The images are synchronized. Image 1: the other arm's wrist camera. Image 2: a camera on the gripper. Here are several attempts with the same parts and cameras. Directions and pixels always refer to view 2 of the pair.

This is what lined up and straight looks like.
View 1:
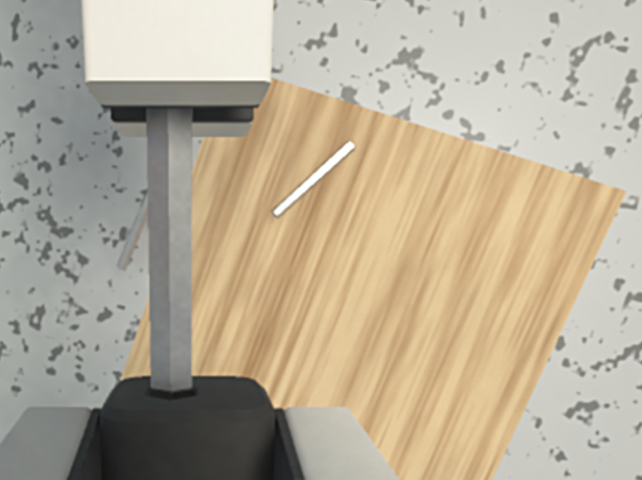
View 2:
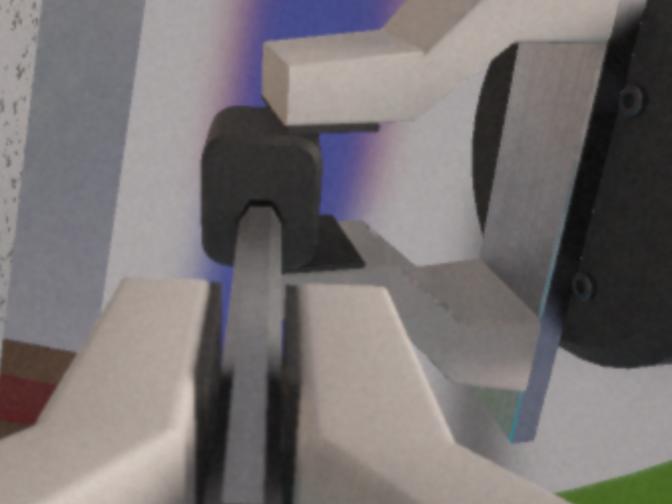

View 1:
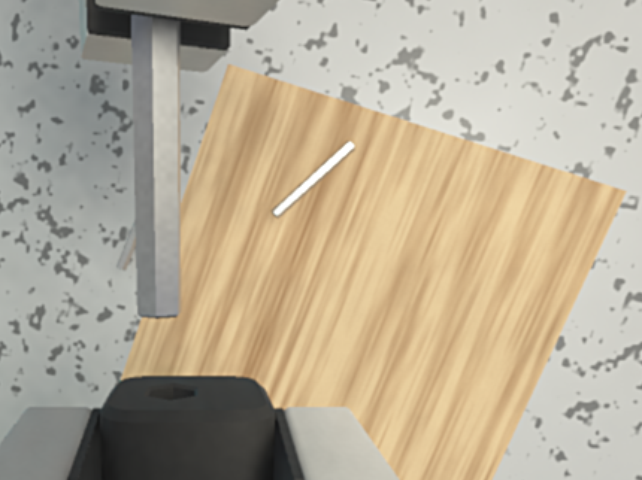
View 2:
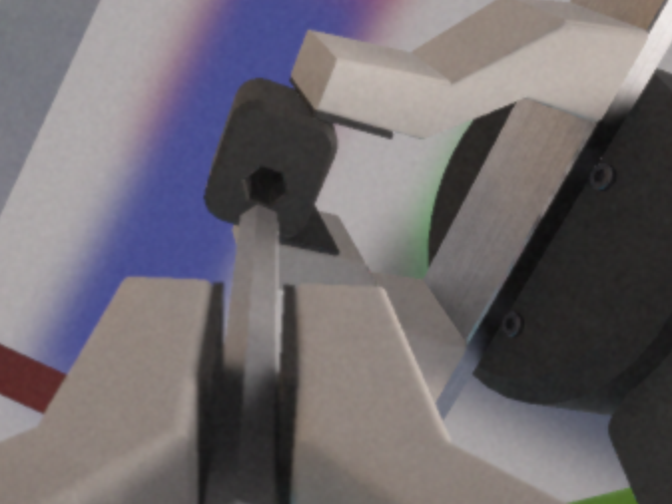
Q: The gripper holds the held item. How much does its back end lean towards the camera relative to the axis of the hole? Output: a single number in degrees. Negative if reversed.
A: 0

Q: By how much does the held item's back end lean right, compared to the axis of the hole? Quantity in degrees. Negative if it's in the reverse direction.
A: 0

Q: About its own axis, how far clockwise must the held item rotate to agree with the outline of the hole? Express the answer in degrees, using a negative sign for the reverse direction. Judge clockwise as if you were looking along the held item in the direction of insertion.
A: -4

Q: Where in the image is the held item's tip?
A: (259, 222)

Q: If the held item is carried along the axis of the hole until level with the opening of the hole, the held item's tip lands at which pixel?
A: (261, 194)

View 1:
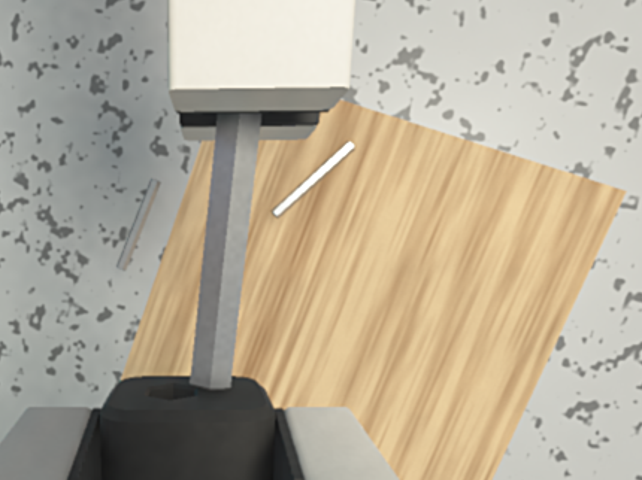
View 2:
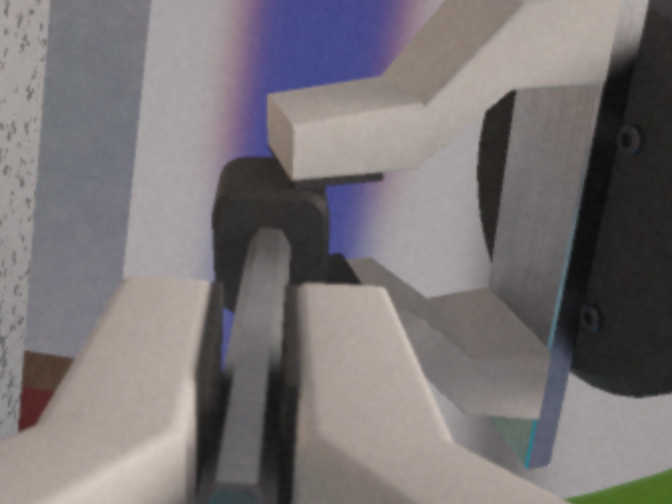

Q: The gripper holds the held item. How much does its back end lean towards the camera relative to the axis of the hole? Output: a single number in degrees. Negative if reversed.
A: 6

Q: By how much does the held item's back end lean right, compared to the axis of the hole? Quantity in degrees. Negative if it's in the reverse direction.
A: -2

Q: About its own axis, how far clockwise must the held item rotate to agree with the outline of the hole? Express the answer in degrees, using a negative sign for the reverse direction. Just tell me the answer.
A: -3

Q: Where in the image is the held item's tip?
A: (269, 244)

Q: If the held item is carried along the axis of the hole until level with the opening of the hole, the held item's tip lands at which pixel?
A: (269, 241)

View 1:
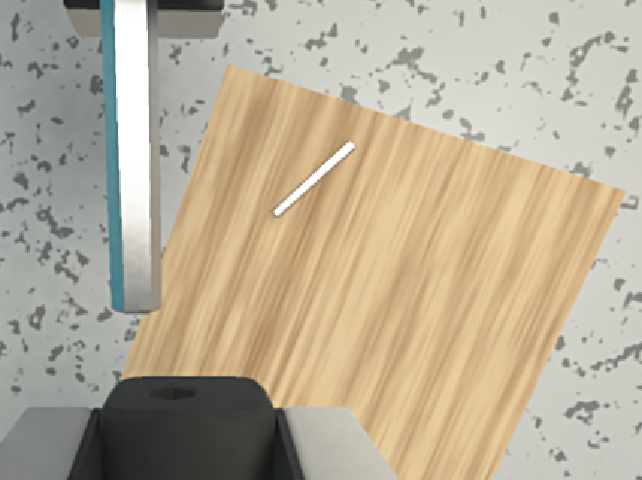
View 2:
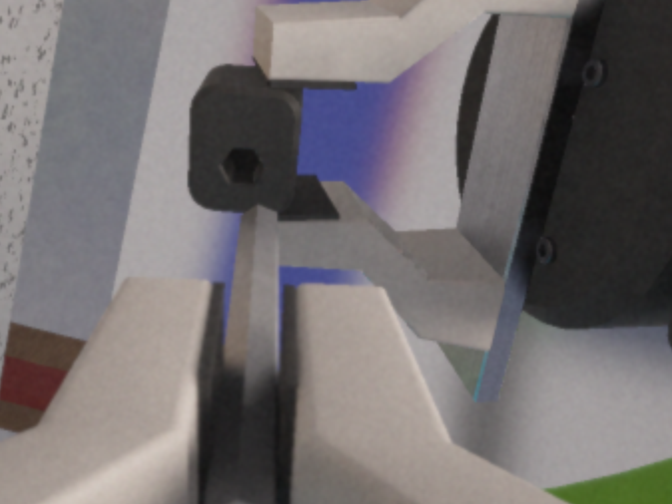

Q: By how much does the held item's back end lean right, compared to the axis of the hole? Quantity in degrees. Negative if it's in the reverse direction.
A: 2

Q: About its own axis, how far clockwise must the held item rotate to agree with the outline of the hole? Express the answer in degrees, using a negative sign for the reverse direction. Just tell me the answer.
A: -20

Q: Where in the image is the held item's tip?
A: (259, 222)

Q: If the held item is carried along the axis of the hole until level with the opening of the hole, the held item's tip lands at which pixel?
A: (264, 191)

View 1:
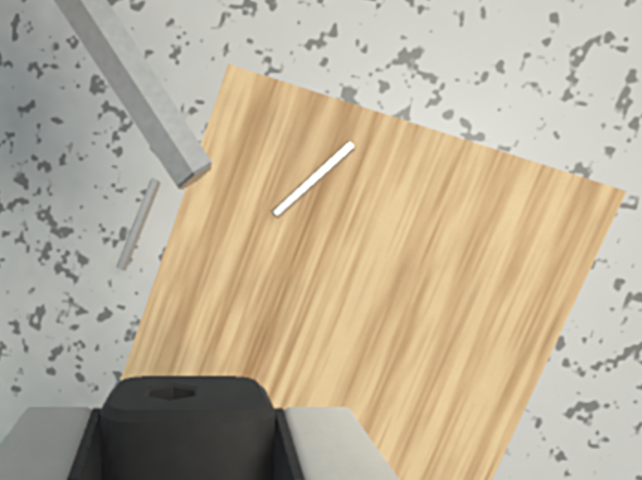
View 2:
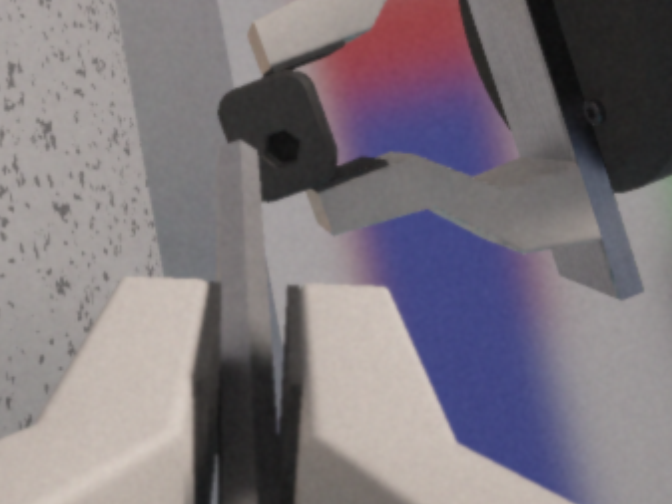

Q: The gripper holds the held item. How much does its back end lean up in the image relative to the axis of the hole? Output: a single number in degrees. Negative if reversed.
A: -33

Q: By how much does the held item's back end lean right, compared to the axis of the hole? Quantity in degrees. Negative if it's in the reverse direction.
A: 9

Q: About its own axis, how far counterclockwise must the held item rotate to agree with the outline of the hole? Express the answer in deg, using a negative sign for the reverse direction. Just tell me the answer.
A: 3

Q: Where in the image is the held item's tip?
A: (236, 155)

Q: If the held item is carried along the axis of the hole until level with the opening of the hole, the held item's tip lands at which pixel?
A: (260, 137)
